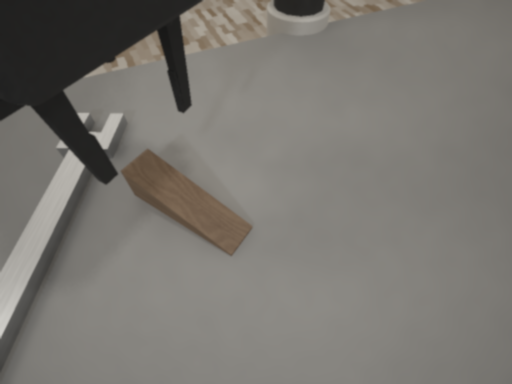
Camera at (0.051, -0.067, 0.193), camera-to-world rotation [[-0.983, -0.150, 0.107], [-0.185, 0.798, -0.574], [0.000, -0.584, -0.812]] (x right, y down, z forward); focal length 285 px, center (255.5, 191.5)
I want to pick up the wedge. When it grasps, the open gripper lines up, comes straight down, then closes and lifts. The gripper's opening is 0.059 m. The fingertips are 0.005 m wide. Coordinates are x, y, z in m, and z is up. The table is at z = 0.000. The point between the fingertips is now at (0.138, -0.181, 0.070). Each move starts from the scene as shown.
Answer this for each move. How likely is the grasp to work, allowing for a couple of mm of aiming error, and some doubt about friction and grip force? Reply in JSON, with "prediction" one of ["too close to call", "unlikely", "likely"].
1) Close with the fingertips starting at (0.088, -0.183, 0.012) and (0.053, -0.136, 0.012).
{"prediction": "unlikely"}
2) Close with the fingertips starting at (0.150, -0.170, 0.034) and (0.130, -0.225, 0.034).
{"prediction": "unlikely"}
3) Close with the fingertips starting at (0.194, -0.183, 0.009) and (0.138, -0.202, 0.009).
{"prediction": "unlikely"}
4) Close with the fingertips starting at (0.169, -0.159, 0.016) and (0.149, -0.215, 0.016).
{"prediction": "likely"}
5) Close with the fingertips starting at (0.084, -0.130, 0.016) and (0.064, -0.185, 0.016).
{"prediction": "unlikely"}
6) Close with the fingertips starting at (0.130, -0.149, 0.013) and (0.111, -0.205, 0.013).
{"prediction": "likely"}
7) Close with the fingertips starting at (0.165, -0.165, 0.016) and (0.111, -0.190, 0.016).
{"prediction": "too close to call"}
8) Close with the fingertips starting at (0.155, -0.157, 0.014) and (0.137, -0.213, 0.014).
{"prediction": "likely"}
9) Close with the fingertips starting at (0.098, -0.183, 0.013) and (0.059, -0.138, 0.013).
{"prediction": "unlikely"}
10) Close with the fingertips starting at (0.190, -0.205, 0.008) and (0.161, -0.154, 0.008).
{"prediction": "unlikely"}
